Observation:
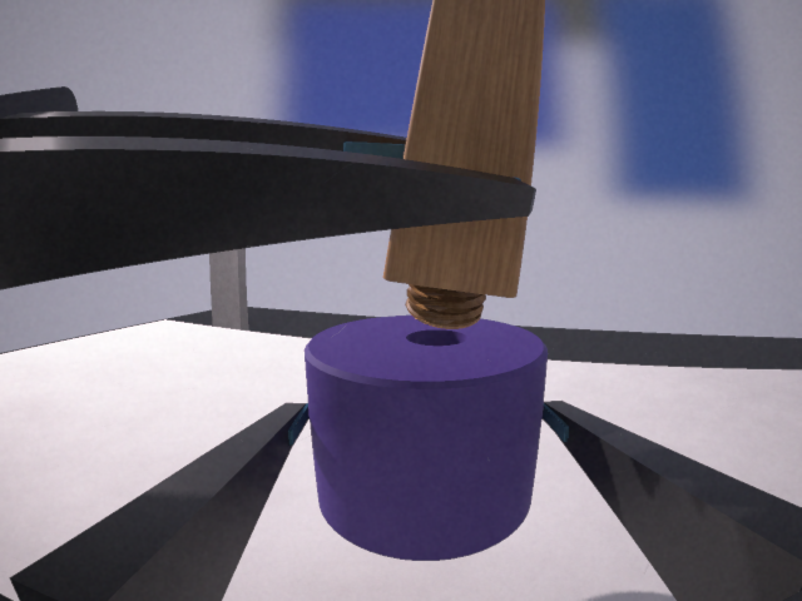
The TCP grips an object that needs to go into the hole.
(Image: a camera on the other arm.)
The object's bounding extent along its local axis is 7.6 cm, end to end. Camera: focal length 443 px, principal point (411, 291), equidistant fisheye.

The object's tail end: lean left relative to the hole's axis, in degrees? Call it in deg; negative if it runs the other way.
-7
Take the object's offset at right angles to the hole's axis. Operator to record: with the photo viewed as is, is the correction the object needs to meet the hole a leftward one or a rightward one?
Leftward
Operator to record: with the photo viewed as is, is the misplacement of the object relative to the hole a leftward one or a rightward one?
Rightward
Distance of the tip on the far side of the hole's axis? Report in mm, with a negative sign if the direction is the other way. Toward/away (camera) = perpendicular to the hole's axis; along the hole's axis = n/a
-30.3
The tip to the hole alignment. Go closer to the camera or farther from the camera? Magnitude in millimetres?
30.3 mm farther
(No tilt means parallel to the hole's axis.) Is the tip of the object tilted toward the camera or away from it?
away
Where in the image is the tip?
(443, 310)
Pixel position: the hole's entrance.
(436, 337)
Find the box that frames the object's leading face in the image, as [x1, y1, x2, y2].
[408, 294, 478, 329]
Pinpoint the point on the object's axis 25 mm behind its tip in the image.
(462, 189)
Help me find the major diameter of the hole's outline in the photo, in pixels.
61
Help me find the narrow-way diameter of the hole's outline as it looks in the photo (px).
16
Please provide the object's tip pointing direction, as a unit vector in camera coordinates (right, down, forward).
[-0.11, 0.89, 0.44]
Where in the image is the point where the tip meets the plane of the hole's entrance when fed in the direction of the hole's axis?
(442, 375)
